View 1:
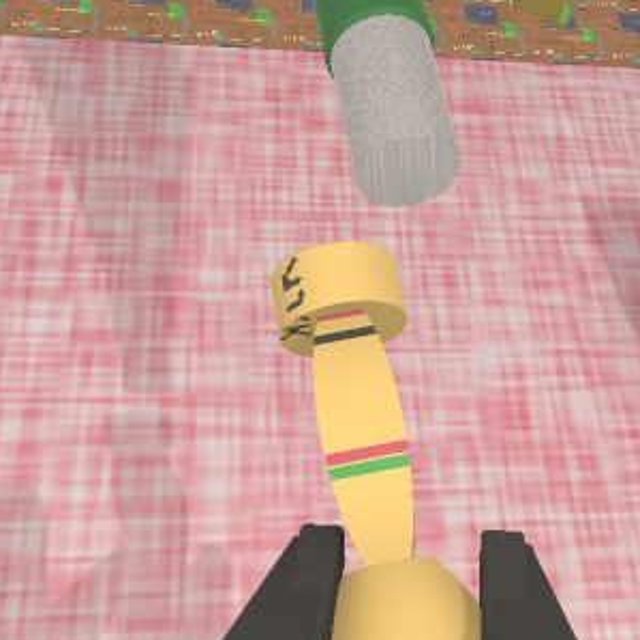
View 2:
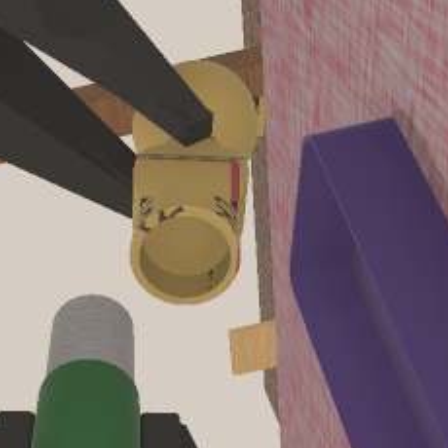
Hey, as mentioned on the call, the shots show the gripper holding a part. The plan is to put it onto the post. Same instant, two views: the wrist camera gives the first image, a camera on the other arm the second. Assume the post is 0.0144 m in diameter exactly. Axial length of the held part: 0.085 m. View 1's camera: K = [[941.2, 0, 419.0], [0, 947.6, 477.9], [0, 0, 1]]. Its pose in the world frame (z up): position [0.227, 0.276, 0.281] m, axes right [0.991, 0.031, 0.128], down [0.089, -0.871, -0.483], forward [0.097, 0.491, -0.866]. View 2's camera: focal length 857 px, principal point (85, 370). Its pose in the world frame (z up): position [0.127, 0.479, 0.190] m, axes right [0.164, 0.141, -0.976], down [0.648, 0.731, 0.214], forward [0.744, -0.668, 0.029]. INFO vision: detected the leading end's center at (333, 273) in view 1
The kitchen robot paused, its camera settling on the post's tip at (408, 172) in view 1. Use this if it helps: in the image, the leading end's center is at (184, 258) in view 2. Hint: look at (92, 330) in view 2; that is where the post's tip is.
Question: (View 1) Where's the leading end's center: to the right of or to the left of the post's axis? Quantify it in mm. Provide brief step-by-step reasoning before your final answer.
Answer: Leading end at (333, 273), post at (408, 172)
Gap along the axis ≈ 3.2 mm
Pushed straight on, it lands at (329, 254)
Its miss has a component of 94.1 px to the left
Scale that way ≈ 7.05 px/mm
Offset = 94.1 / 7.05 = 13.3 mm
Answer: Left, 13.3 mm
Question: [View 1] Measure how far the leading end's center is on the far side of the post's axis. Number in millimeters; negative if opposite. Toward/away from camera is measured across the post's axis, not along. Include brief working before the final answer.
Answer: View 1: leading end at (333, 273), post at (408, 172)
View 2: leading end at (184, 258), post at (92, 330)
Let g be the gap along the axis, d the offset away from view 1's camera, and s the offset to the right in view 1
s ≈ -13.3 mm
In view 1 it looks 11.0 mm out along the axis: 0.8 g + 0.6 d + 0.04 s = 11.0
In view 2 it looks 14.9 mm across the axis (right is positive): 1.0 d = 14.9
Solving: g = 3.2 mm, d = 14.9 mm
Answer: 14.9
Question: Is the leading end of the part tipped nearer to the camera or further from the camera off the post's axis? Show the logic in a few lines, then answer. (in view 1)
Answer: If it were straight, the part would be seen about 58° from end-on
It's seen about 63° from end-on
Its rear end leans 63 - 58 = 5° further from the camera, so its leading end points nearer to the camera
Answer: Nearer
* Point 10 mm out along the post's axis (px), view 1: (423, 235)
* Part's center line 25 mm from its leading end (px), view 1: (363, 432)
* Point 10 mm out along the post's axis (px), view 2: (94, 301)
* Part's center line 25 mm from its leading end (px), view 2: (189, 198)
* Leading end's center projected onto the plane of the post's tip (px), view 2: (185, 267)
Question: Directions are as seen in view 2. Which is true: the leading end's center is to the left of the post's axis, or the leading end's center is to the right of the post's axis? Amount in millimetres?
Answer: Right, 16.1 mm
